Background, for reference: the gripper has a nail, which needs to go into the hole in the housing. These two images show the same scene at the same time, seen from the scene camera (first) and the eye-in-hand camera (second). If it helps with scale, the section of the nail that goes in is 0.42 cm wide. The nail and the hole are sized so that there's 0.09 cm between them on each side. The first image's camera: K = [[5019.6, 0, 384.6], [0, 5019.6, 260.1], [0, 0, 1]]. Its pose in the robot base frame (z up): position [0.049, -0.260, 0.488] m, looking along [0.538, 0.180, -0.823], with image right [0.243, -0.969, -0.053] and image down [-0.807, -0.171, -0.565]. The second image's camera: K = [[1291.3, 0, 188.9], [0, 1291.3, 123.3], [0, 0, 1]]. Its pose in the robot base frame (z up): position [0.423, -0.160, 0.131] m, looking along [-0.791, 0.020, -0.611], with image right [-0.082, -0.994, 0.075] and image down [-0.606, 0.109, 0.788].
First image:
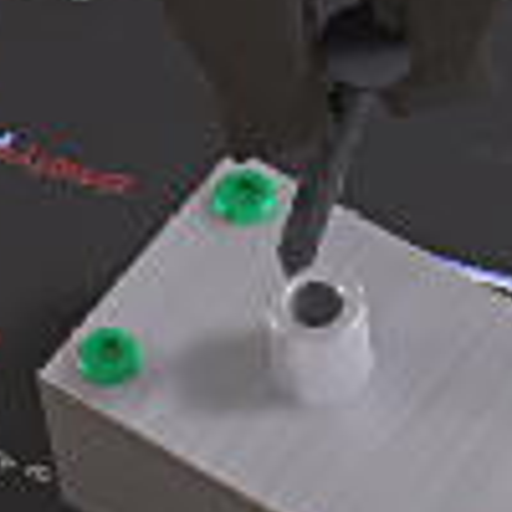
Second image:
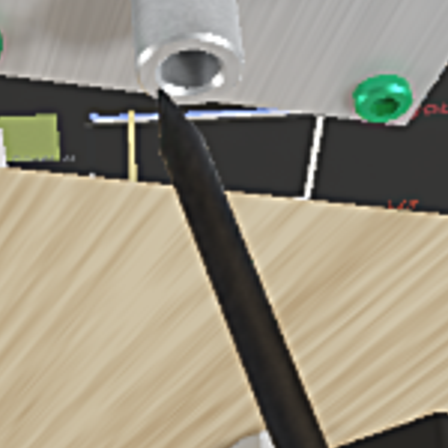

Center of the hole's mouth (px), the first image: (314, 301)
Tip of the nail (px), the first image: (288, 276)
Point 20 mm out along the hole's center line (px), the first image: (302, 192)
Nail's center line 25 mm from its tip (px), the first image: (322, 175)
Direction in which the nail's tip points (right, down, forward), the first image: [-0.16, 0.41, 0.90]
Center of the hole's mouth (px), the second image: (190, 73)
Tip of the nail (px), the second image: (159, 89)
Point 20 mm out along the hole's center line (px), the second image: (207, 250)
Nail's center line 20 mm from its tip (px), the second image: (232, 273)
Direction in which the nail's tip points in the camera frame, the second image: [-0.32, -0.80, 0.50]
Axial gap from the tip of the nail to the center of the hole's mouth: 2.4 mm
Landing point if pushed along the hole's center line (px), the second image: (158, 70)
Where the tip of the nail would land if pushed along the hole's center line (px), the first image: (289, 289)
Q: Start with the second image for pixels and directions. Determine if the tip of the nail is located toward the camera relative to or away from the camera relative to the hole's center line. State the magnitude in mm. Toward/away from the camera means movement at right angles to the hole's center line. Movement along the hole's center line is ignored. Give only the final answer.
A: Toward, 0.8 mm
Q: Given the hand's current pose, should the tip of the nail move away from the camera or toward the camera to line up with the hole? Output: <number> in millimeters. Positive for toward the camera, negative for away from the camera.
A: -0.8
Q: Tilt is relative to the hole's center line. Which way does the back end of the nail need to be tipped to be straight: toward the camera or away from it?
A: The back end needs to be tipped toward the camera.
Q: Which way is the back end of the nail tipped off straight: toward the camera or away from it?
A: The back end is tipped away from the camera.
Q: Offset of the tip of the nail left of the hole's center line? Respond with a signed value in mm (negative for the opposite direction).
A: +3.0
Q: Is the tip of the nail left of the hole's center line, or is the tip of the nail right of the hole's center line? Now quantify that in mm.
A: Left, 3.0 mm
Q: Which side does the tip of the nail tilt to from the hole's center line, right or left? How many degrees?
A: Left, 14°
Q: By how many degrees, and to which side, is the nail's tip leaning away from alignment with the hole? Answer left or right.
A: 14 degrees, left
